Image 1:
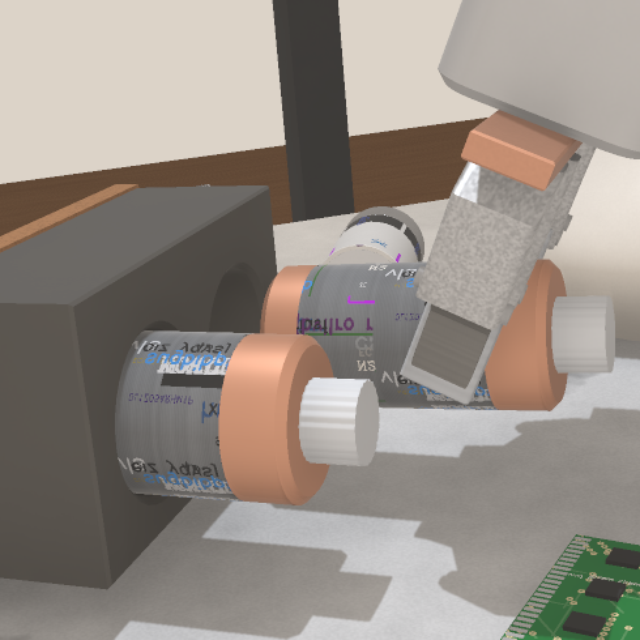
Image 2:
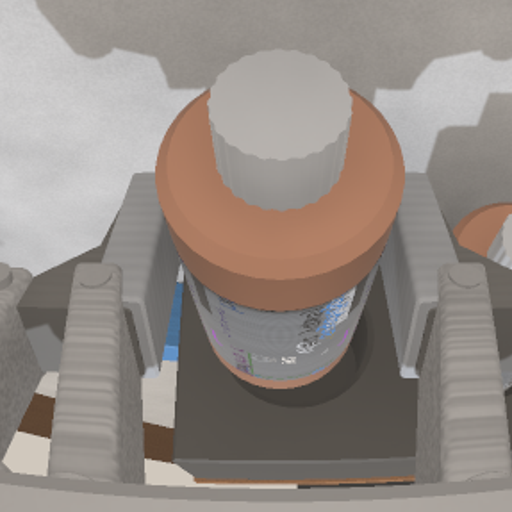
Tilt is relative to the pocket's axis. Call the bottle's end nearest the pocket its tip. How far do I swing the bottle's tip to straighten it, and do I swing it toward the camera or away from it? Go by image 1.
2°, toward the camera
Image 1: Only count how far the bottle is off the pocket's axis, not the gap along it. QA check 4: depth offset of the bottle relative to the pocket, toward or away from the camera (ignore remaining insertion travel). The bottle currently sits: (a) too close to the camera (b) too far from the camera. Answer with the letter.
b
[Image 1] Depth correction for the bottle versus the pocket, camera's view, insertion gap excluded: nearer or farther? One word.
nearer
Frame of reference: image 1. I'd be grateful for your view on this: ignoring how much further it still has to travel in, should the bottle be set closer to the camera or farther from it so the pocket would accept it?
closer
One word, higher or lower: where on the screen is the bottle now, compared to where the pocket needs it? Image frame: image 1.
higher
